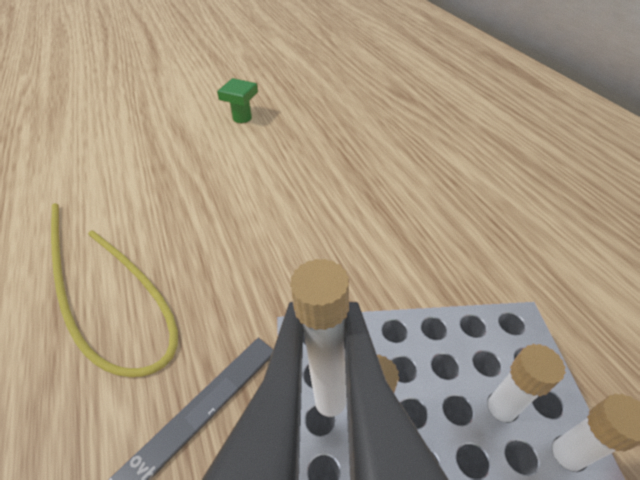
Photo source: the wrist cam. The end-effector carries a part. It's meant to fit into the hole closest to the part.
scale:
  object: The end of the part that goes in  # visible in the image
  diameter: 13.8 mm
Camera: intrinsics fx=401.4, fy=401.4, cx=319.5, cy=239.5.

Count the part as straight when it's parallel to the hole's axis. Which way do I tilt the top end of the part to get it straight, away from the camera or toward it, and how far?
Toward the camera, 2 degrees

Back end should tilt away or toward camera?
toward

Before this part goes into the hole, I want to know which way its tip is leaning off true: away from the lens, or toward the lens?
Toward the lens

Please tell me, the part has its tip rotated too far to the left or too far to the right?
Too far to the right.

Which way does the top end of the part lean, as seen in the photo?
Left

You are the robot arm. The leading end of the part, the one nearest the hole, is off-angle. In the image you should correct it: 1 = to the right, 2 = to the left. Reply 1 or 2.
2

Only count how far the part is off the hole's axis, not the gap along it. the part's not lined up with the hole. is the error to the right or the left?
to the right

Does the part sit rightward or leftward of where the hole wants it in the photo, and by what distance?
Rightward, 4.6 mm

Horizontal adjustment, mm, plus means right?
-4.6 mm

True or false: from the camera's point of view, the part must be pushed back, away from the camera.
False

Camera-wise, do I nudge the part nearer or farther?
nearer
